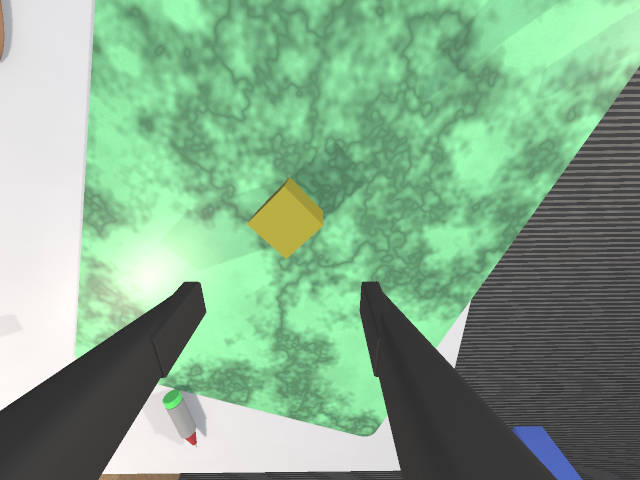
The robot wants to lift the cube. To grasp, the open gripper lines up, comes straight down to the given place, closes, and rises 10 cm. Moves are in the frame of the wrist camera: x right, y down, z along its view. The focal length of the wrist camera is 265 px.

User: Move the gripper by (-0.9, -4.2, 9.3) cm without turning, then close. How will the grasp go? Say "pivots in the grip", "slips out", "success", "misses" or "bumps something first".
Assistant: success

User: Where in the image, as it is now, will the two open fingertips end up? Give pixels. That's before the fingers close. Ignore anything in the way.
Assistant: (245, 216) and (330, 216)

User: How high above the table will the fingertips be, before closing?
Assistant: 2.3 cm

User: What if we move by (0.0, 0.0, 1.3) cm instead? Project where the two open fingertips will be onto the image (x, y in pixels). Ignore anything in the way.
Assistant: (216, 291) and (355, 290)
